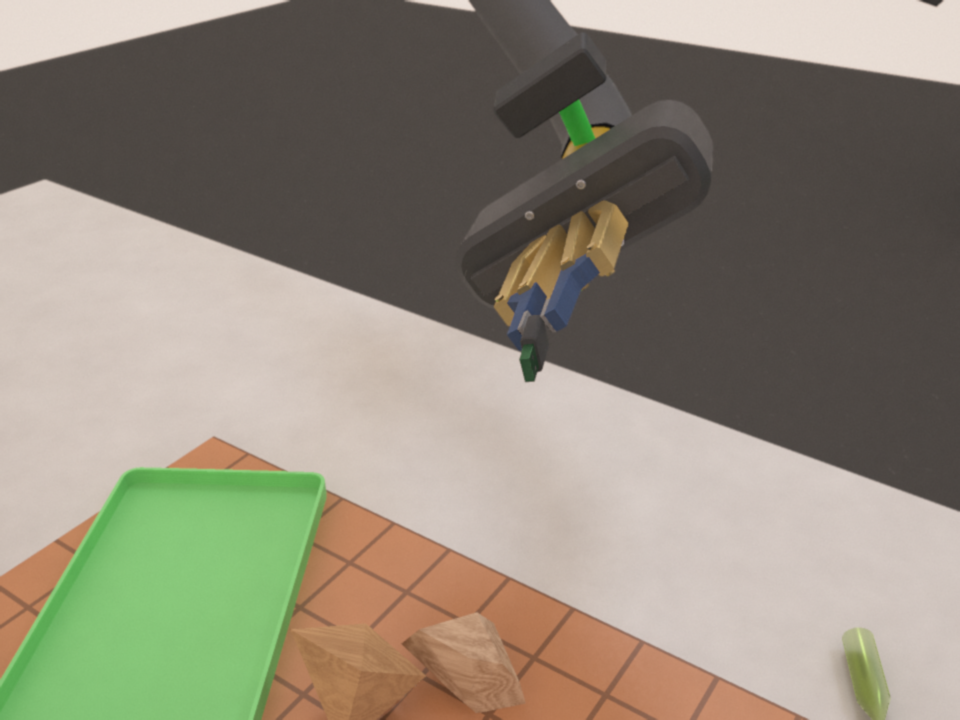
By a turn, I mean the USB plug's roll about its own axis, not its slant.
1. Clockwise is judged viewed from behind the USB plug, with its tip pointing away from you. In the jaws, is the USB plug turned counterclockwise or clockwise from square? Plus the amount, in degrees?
Counterclockwise, 23°
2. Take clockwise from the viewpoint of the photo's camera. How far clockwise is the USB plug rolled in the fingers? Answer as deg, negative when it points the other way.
23
